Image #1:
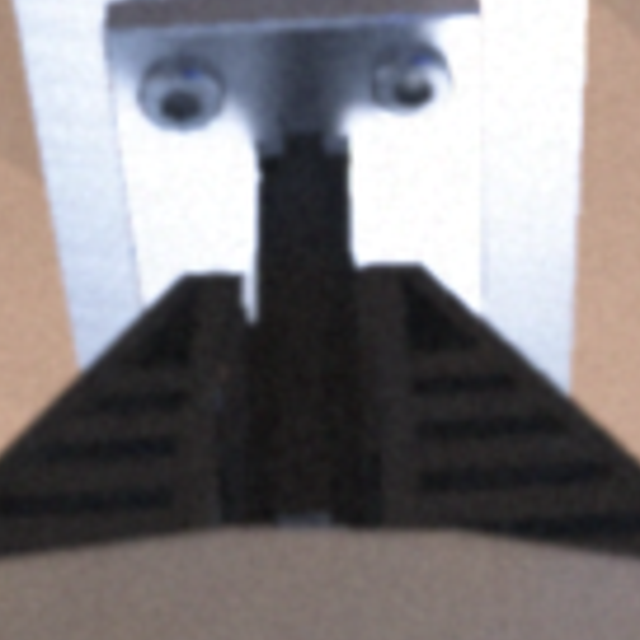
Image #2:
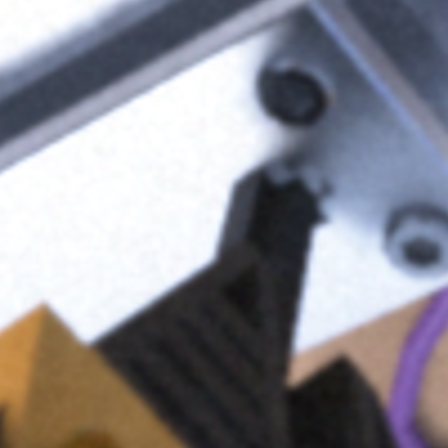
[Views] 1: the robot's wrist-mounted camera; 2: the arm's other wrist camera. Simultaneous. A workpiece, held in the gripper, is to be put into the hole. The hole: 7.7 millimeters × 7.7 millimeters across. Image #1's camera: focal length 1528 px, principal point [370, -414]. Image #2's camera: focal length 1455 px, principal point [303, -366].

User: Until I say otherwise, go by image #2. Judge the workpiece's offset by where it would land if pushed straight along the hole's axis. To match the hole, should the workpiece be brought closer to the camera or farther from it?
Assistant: Closer
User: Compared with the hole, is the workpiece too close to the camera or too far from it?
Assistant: Too far
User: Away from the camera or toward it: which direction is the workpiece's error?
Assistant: Away from the camera.
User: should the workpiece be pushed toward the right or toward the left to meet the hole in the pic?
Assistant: toward the right
